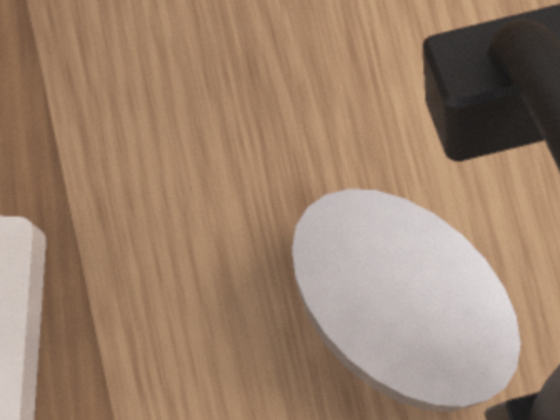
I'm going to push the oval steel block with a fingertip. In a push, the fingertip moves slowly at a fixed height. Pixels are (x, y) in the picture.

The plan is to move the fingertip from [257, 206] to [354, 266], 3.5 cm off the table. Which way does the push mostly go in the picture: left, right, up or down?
right

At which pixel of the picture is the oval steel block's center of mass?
[402, 304]

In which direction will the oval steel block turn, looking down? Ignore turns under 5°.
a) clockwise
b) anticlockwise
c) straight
c
